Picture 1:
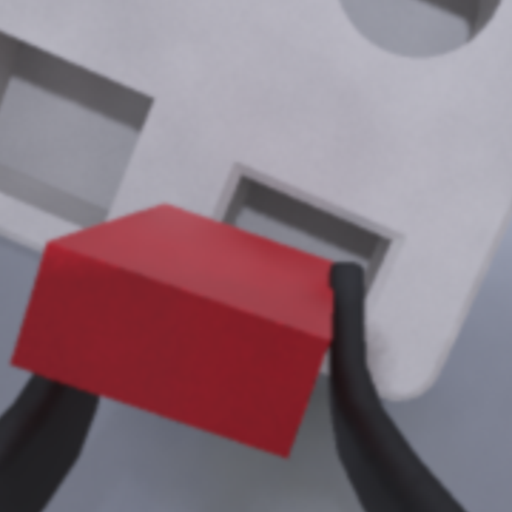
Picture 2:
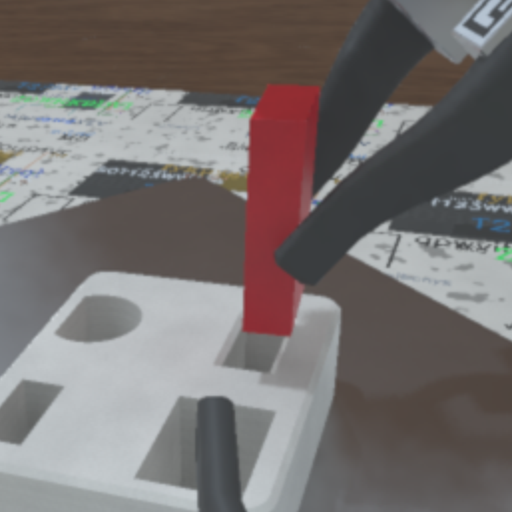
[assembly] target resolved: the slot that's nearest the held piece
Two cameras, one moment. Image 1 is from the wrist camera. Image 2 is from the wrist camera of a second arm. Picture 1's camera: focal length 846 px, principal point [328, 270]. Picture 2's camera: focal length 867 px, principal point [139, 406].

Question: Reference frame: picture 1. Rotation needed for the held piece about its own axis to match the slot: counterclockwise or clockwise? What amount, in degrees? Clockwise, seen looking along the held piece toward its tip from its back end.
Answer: 4 degrees clockwise
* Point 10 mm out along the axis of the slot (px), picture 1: [299, 249]
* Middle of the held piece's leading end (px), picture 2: [274, 308]
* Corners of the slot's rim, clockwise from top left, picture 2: [246, 312], [290, 318], [268, 369], [220, 362]
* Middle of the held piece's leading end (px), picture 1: [237, 269]
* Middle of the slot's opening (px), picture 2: [257, 339]
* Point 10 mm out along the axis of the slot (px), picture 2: [257, 311]
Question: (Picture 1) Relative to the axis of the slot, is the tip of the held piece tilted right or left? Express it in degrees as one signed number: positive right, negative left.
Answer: 0
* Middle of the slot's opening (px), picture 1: [301, 243]
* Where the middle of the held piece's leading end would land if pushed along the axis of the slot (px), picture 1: [247, 258]
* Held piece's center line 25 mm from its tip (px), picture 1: [216, 294]
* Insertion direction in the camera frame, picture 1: [0.01, -0.13, 0.99]
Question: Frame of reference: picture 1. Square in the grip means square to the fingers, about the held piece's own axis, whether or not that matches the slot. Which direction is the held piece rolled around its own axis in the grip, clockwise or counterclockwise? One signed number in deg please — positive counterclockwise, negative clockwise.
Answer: -20
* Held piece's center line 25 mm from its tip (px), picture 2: [279, 229]
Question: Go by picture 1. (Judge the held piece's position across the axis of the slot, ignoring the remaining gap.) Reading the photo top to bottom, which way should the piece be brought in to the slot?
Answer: Toward the top
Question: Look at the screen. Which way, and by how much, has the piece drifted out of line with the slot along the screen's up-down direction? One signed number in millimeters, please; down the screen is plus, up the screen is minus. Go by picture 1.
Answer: +2.9 mm
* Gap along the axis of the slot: 16.4 mm
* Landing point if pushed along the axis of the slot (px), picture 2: [272, 356]
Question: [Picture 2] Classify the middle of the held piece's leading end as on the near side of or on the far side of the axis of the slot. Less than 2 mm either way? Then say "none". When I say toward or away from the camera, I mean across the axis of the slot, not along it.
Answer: Near side
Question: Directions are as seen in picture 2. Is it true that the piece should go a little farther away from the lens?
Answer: Yes
